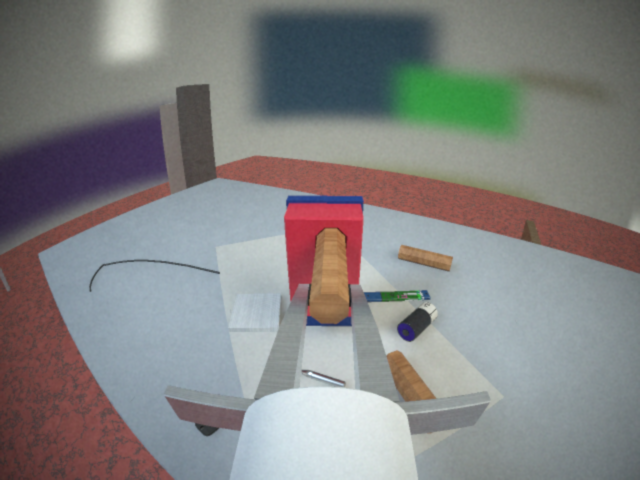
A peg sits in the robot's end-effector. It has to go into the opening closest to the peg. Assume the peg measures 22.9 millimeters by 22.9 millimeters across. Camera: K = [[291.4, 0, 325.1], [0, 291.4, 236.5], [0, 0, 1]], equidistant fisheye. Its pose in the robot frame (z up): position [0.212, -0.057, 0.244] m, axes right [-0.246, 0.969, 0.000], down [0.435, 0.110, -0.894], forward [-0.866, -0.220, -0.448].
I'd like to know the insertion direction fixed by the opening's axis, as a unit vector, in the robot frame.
[-0.98, -0.22, 0.00]
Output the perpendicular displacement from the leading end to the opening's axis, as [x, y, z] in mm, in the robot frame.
[0.0, 0.1, -1.2]
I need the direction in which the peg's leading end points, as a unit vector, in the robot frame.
[-0.98, -0.22, -0.01]
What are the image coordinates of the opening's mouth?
(331, 242)
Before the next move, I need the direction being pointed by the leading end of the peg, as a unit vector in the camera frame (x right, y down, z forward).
[0.03, -0.44, 0.90]
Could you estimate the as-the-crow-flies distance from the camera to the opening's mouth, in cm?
24.6 cm
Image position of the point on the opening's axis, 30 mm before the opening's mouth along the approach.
(330, 260)
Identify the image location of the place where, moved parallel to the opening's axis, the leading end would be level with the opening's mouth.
(330, 240)
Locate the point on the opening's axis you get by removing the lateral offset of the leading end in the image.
(331, 242)
